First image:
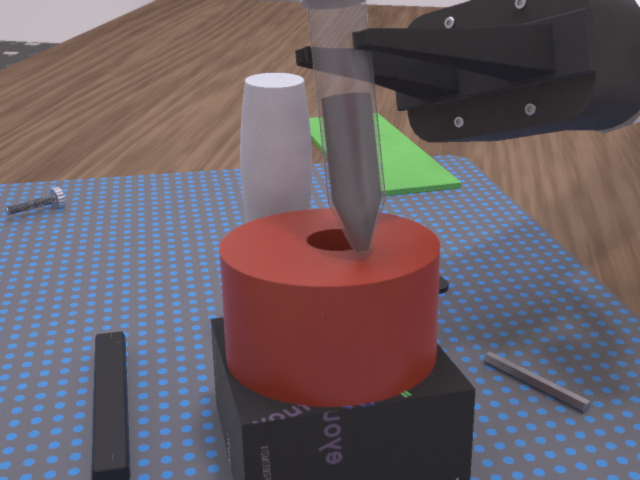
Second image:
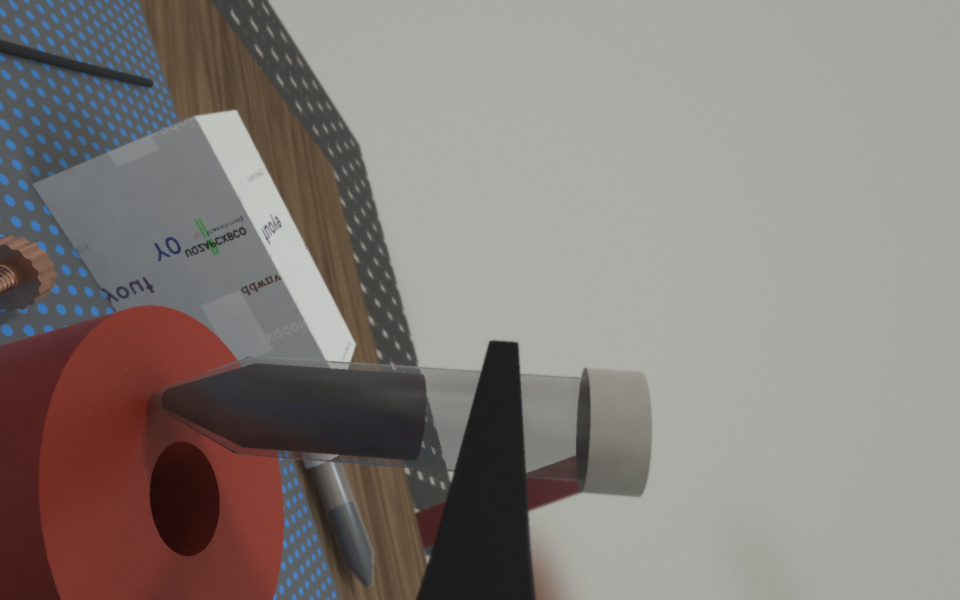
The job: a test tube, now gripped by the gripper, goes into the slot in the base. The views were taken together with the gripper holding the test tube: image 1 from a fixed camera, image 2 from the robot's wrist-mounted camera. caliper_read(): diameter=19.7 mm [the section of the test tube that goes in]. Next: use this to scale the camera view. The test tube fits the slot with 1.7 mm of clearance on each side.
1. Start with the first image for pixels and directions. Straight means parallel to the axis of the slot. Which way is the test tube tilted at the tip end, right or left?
Right

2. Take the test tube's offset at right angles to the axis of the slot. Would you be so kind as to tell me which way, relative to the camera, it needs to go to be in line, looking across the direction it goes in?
Away from the camera

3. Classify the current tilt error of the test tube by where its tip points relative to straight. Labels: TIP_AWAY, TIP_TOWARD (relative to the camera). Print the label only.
TIP_TOWARD

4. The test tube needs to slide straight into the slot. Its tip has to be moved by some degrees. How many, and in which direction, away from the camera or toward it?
18.0 degrees, away from the camera.

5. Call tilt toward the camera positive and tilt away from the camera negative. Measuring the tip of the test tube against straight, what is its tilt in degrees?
+18.0°

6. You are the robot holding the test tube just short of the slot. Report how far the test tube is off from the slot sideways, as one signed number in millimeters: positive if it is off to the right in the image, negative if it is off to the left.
+8.4 mm

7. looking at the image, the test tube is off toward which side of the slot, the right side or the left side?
the right side
